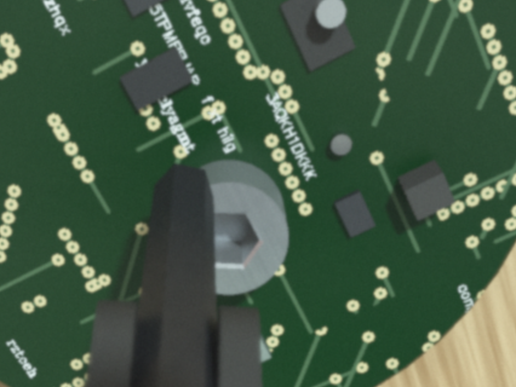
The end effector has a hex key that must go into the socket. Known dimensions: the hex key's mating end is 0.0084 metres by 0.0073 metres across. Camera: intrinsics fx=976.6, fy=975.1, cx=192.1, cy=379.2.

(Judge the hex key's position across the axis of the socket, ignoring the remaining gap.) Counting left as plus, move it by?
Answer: -6.6 mm
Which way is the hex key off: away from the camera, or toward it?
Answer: toward
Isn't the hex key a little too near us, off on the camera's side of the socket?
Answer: Yes
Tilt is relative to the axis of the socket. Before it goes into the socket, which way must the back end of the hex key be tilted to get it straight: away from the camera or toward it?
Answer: The back end must be tilted 2° toward the camera.
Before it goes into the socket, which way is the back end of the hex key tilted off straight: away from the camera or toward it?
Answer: The back end is tilted 2° away from the camera.
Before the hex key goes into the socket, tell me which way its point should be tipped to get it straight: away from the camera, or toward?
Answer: Away
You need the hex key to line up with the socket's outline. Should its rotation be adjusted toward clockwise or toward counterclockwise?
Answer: It should be adjusted toward counterclockwise.
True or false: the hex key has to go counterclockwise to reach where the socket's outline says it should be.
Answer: True.
